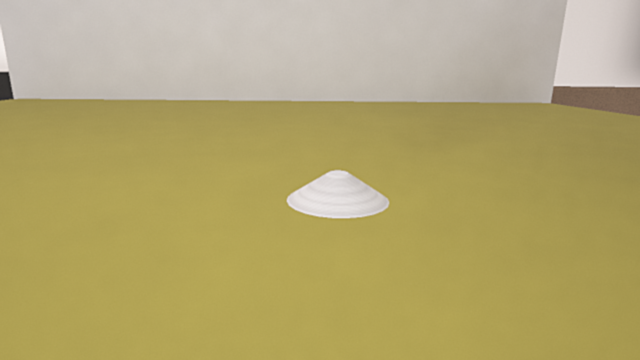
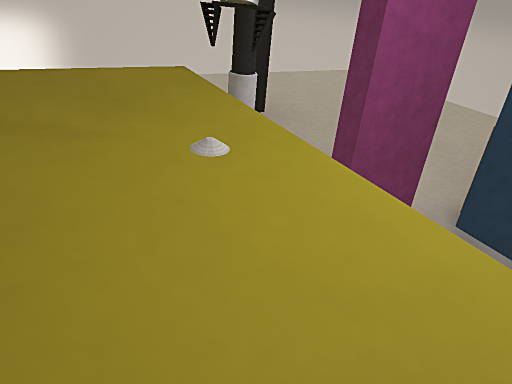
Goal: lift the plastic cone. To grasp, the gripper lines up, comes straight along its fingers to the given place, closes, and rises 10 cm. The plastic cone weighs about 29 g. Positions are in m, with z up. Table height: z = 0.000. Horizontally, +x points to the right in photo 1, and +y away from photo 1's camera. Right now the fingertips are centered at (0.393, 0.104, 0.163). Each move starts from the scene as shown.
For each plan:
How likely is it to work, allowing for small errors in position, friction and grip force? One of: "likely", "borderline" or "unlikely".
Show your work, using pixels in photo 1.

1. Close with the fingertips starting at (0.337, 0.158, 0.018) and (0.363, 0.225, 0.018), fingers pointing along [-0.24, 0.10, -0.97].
Open fingertips: (338, 176) and (366, 156)
Their height above the table: 0.018 m
Way in: a finger hits the plastic cone at (343, 175).
Answer: unlikely

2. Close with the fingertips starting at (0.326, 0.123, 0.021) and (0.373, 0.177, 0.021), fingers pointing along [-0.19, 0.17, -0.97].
Open fingertips: (323, 185) and (387, 165)
Their height above the table: 0.021 m
Way in: clear.
Between the pads: nothing. They close 0.007 m short of it.
Answer: unlikely
